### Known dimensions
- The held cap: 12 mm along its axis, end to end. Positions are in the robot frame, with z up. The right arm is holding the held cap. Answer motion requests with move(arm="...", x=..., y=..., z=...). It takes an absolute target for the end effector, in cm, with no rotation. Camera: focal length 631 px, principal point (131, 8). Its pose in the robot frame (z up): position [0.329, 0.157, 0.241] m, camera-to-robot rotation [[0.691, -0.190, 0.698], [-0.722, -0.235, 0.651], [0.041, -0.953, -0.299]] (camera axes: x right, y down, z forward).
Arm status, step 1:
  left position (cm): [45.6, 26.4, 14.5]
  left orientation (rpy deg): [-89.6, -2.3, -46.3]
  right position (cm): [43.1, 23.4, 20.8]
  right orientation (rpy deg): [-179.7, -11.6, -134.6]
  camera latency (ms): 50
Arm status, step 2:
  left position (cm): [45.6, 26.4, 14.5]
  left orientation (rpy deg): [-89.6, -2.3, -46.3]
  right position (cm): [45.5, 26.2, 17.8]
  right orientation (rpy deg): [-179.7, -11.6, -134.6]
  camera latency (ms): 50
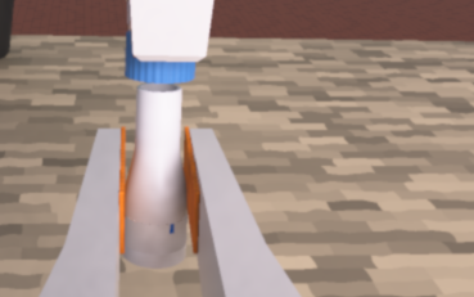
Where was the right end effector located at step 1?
[43.1, 23.4, 20.8]
